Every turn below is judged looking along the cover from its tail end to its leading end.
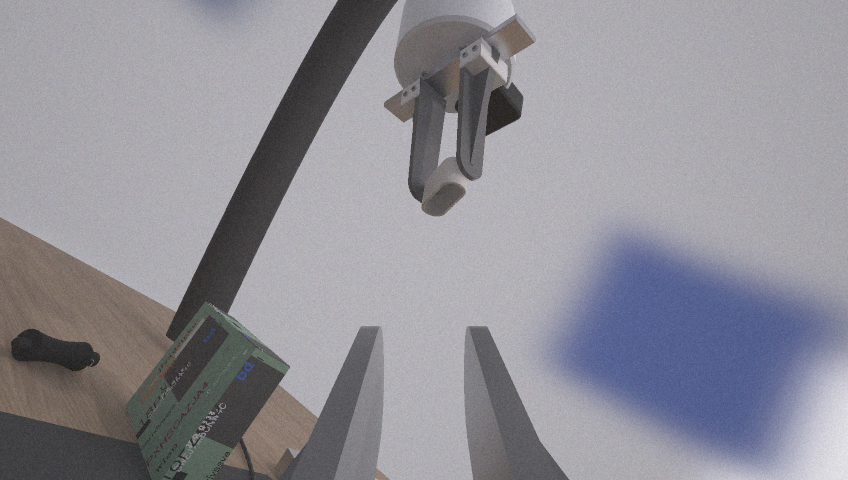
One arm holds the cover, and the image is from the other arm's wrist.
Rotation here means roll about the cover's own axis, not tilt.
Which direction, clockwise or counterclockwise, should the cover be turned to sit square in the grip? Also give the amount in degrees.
Counterclockwise, 20 deg

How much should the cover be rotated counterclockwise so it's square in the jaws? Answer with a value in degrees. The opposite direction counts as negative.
+20
